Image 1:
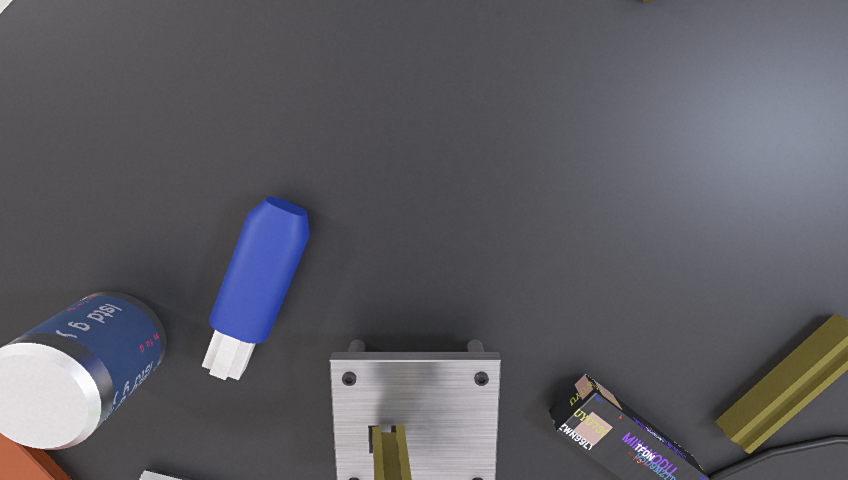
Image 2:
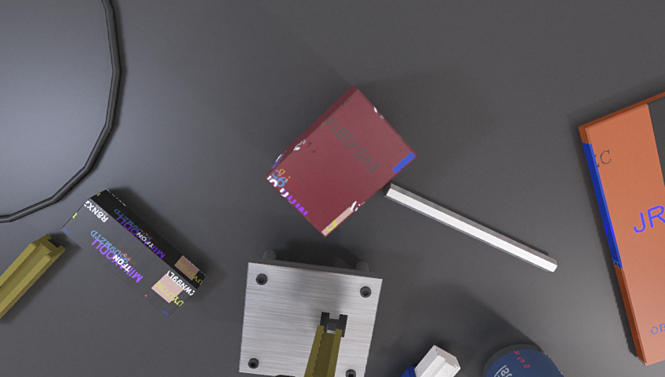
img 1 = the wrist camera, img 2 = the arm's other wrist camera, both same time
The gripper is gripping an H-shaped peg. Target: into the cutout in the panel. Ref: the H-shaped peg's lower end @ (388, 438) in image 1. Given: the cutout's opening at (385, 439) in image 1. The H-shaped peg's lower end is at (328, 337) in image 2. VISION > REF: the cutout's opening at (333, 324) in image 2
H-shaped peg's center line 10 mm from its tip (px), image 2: (324, 355)
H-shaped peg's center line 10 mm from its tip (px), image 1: (390, 461)
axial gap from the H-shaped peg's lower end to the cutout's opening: 3.4 mm

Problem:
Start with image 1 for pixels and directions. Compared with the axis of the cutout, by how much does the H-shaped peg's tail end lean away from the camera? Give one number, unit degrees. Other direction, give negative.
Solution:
-2
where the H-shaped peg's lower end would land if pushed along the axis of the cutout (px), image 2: (328, 331)

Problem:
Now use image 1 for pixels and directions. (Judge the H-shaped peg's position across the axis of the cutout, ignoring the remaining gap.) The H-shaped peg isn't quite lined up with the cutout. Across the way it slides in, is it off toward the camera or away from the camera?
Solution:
toward

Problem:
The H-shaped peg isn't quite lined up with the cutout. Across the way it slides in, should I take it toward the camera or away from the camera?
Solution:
away
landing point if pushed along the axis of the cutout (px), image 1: (389, 430)

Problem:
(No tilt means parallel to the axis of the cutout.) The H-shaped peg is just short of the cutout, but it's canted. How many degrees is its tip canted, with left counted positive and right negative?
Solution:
+7°

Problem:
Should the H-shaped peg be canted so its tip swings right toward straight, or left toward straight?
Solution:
Right
